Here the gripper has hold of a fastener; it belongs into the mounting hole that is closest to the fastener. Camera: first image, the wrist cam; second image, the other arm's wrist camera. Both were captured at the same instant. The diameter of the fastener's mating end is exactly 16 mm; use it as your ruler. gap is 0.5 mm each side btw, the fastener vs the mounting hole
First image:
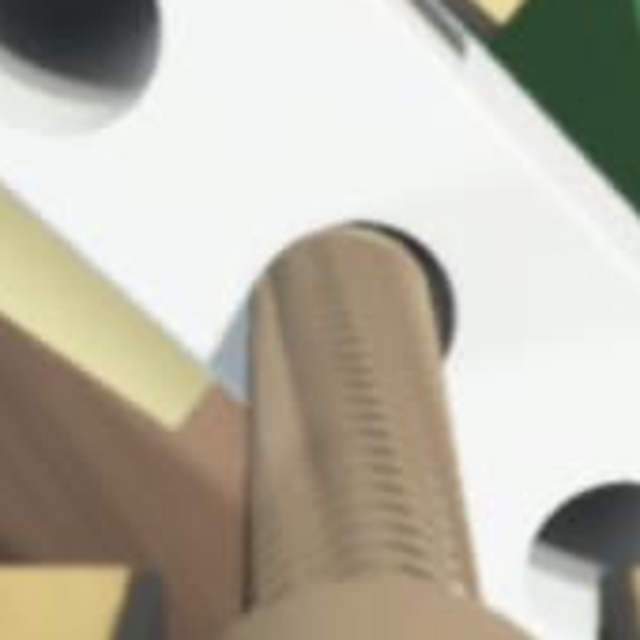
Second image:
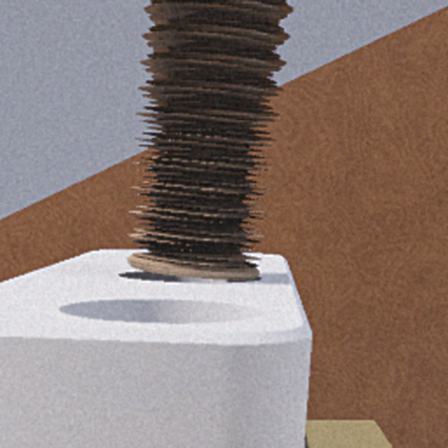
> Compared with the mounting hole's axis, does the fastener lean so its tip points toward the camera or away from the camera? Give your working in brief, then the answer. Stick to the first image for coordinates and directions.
If it were straight, the fastener would be seen about 20° from end-on
It's seen about 22° from end-on
Its back end leans 22 - 20 = 2° away from the camera, so its tip points toward the camera
So: toward
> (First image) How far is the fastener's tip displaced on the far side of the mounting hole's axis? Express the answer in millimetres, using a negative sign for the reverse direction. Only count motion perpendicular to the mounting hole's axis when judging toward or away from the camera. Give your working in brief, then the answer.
The first image: tip at (341, 312), mounting hole at (358, 319)
The second image: tip at (192, 271), mounting hole at (189, 276)
Let g be the gap along the axis, d the offset away from the first image's camera, and s the offset to the right in the first image
s ≈ -1.2 mm
In the first image it looks -0.9 mm out along the axis: 0.35 g + 0.94 d + 0.01 s = -0.9
In the second image it looks 0.5 mm out along the axis: 1.0 g + 0.07 d + 0.05 s = 0.5
Solving: g = 0.6 mm, d = -1.2 mm
So: -1.2
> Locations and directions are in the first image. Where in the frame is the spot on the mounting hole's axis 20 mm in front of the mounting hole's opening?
(381, 409)
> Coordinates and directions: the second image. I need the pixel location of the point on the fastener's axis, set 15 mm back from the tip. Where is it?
(206, 132)
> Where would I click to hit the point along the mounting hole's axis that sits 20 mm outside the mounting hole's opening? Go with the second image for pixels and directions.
(195, 90)
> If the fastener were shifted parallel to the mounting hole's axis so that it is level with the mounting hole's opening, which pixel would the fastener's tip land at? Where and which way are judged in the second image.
(192, 277)
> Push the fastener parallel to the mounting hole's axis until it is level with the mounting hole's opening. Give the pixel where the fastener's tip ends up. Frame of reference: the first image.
(341, 309)
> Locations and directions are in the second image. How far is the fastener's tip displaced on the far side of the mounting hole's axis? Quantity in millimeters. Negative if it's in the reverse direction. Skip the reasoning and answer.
-1.7
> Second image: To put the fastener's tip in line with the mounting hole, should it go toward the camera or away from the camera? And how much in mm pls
away, 1.7 mm
